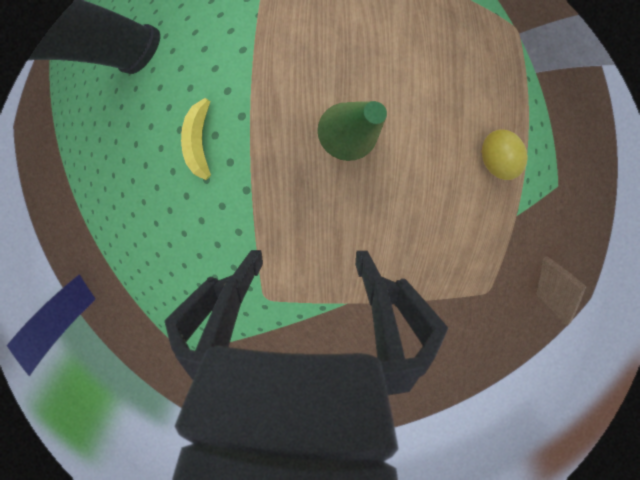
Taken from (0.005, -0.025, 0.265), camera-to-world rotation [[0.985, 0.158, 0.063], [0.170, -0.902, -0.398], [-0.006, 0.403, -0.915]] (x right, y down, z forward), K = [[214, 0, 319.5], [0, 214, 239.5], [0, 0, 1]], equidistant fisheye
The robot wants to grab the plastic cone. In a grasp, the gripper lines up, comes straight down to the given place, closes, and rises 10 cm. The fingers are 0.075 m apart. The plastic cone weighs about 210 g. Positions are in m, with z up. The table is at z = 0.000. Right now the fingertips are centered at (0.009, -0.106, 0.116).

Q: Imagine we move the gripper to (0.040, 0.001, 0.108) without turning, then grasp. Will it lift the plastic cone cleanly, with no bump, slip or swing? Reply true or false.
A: true

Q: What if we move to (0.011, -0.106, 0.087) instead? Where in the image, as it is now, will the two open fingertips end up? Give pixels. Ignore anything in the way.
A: (272, 242) and (353, 242)

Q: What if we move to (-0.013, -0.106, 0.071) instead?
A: (253, 232) and (327, 231)

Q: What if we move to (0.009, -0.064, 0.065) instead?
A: (279, 193) and (357, 193)

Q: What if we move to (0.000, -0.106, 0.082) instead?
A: (262, 238) and (341, 238)
